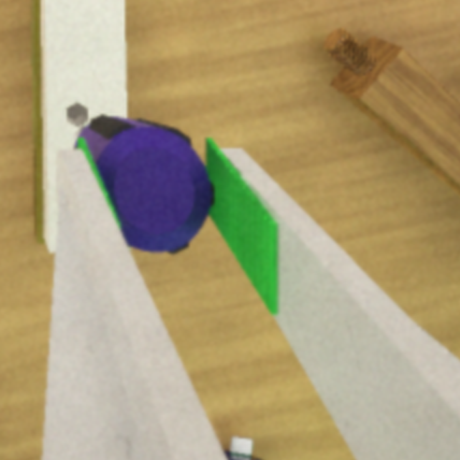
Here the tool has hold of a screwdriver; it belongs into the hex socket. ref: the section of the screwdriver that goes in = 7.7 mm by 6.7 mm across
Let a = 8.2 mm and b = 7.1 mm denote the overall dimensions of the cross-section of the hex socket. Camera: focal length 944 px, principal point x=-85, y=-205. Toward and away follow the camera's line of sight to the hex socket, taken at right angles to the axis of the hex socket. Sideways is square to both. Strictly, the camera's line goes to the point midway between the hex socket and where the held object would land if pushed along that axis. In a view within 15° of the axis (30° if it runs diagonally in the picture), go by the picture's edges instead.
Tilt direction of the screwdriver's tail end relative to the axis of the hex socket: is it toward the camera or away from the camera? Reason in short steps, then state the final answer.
Tip at x=85, y=138
50 mm back along its center line: x=100, y=149
If it were straight, that would be at x=119, y=197
The difference has a component of 49.1 px toward the camera
At about 4.2 px/mm, that's 49.1 / 4.2 = 11.7 mm
Its tail end leans asin(11.7 / 50) = 14° that way, so its tip points away from the camera
Answer: Toward
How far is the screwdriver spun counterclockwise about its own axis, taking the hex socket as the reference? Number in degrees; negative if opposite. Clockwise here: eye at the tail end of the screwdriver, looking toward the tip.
17
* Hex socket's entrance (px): x=77, y=114
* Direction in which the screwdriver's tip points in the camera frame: [0.10, 0.29, 0.95]
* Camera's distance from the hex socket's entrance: 32.7 cm
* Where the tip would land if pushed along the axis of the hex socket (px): x=73, y=116
